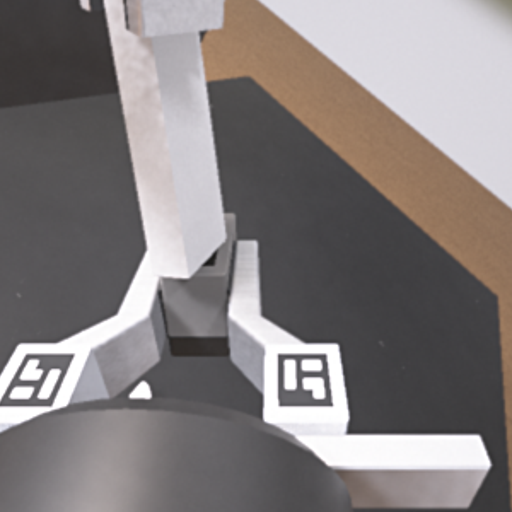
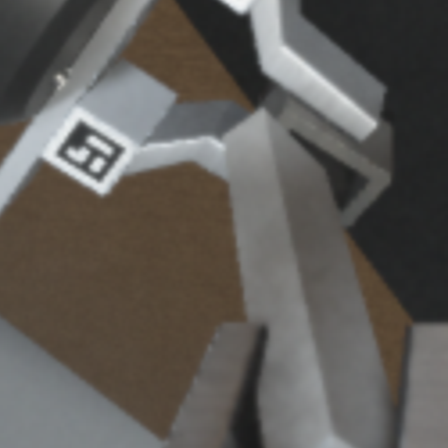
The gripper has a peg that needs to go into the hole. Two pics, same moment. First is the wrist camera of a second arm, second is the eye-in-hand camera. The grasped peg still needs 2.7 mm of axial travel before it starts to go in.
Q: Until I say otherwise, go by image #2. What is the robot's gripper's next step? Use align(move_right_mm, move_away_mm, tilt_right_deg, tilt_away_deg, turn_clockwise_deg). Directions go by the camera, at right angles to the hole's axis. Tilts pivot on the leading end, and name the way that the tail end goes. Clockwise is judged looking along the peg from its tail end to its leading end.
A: align(10.2, 5.5, -13, 0, -18)
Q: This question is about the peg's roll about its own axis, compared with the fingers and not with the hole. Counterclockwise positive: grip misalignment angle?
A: +31°
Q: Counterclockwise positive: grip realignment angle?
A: -31°
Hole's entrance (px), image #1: x=201, y=240
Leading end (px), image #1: x=192, y=258
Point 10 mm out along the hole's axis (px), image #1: x=198, y=213
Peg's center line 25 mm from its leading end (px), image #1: x=179, y=173
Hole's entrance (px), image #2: x=317, y=172
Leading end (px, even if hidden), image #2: x=275, y=151
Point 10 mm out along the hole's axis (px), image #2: x=314, y=196
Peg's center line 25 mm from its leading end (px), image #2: x=290, y=220
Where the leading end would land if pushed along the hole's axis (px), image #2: x=276, y=145
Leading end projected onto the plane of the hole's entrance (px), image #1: x=193, y=265
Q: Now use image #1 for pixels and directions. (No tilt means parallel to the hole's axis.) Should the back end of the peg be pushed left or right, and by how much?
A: Right, 3°
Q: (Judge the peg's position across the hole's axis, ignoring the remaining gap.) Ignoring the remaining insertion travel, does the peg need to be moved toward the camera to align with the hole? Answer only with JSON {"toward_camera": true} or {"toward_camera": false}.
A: {"toward_camera": false}
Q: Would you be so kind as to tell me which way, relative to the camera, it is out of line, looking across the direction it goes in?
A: Toward the camera
